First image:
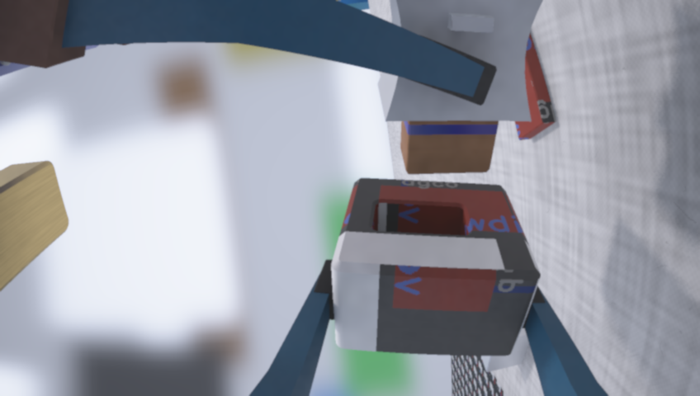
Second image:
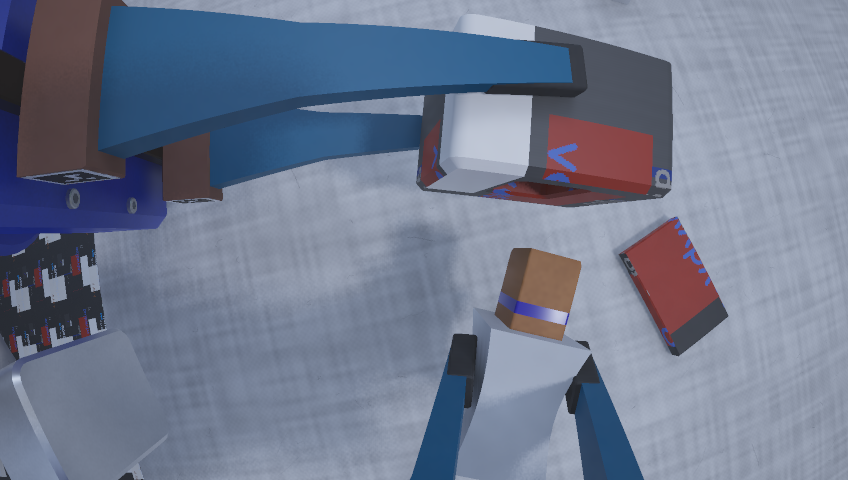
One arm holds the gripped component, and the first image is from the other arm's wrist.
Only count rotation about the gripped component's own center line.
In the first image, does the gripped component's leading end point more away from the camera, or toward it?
away
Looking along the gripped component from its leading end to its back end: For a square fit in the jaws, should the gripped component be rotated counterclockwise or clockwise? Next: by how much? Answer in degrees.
8° clockwise
